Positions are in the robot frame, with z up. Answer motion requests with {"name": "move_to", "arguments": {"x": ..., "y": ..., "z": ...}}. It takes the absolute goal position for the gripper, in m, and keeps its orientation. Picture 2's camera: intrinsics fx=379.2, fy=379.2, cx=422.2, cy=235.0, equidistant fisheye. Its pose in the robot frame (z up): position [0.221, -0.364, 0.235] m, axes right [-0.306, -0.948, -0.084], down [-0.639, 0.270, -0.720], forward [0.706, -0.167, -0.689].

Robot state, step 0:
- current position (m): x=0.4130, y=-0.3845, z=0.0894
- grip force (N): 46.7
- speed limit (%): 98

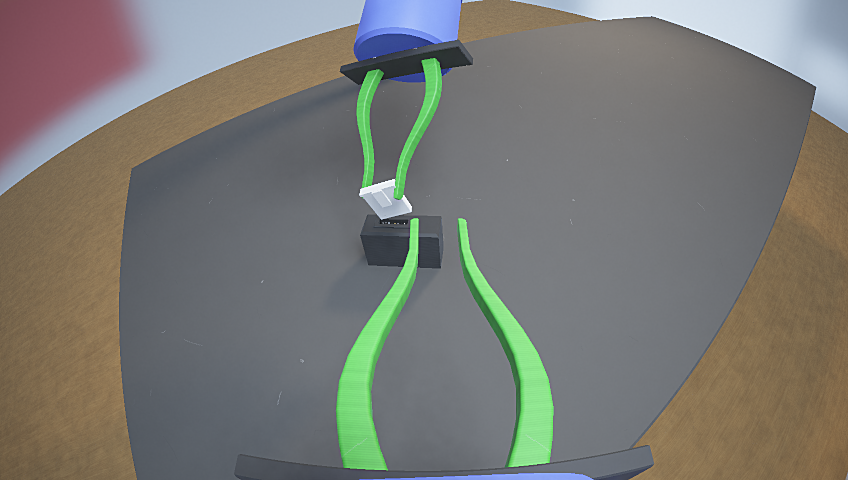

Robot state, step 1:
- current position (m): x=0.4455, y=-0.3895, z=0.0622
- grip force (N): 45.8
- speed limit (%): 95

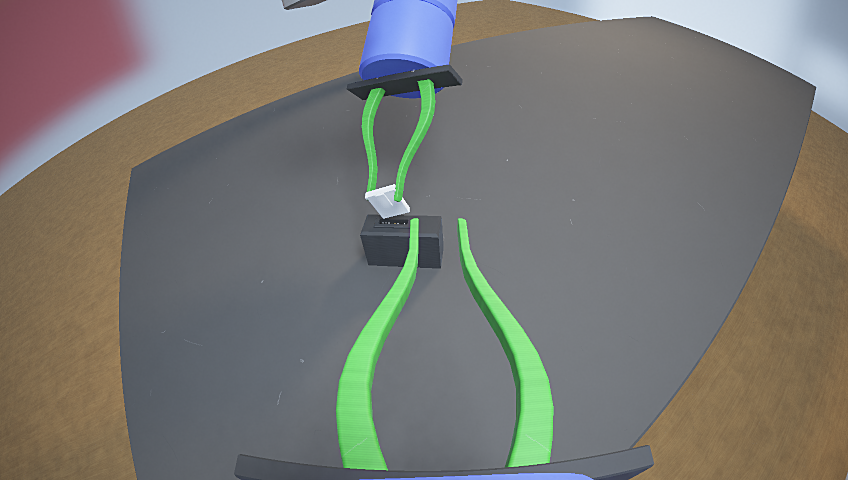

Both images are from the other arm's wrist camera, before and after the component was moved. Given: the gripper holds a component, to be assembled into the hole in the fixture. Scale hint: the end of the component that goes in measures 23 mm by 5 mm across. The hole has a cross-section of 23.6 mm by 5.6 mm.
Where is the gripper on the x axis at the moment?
0.4455 m

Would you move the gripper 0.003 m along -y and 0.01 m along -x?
{"name": "move_to", "arguments": {"x": 0.4355, "y": -0.3925, "z": 0.0622}}

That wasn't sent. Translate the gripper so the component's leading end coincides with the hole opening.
{"name": "move_to", "arguments": {"x": 0.4423, "y": -0.3854, "z": 0.0573}}

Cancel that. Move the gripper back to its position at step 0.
{"name": "move_to", "arguments": {"x": 0.4130, "y": -0.3845, "z": 0.0894}}
